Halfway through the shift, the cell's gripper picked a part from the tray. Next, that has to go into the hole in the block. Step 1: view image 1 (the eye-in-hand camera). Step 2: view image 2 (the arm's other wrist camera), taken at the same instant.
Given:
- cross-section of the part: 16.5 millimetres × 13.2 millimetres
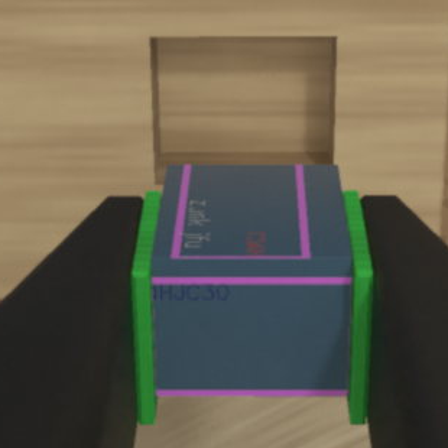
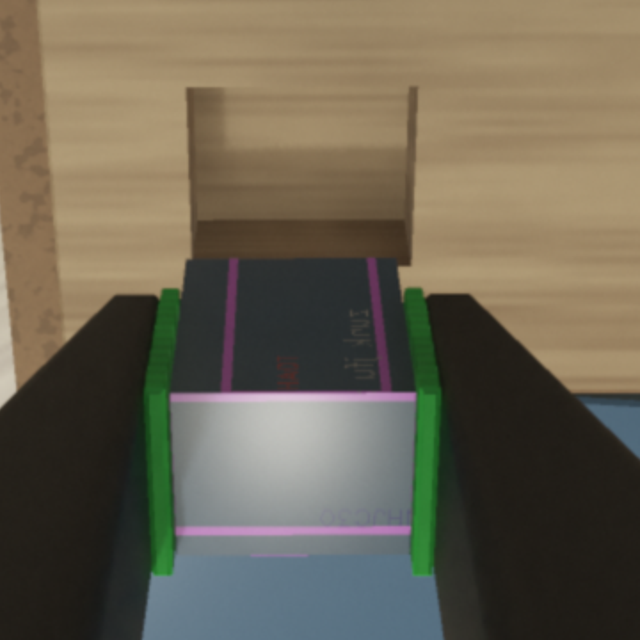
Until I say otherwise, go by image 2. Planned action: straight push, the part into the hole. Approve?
Yes. It's lined up and straight, so slide it straight in.
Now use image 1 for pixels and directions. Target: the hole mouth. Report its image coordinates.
(243, 112)
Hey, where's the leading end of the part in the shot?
(252, 227)
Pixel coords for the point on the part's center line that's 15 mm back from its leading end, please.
(252, 293)
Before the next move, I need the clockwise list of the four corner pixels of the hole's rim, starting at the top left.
(149, 36), (337, 35), (333, 185), (154, 185)
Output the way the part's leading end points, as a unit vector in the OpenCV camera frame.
[0.02, -0.42, 0.91]
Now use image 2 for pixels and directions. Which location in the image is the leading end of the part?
(291, 332)
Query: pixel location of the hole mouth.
(301, 179)
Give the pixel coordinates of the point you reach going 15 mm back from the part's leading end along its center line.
(292, 427)
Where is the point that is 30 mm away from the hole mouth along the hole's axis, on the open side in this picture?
(304, 314)
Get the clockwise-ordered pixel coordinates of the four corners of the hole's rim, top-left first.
(185, 87), (418, 86), (411, 266), (191, 267)
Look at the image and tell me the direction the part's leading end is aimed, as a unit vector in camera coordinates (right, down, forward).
[0.01, -0.48, 0.88]
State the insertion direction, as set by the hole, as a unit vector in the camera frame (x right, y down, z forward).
[0.01, -0.48, 0.88]
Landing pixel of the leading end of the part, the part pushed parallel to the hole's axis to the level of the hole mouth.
(290, 174)
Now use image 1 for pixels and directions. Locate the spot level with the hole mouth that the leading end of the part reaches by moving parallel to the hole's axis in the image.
(253, 116)
